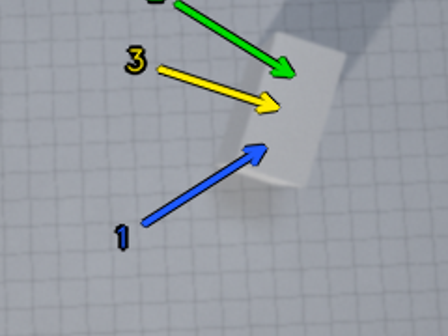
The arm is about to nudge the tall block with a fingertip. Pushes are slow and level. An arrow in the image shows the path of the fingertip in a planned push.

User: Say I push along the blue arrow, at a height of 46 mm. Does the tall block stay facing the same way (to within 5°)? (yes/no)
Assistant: no
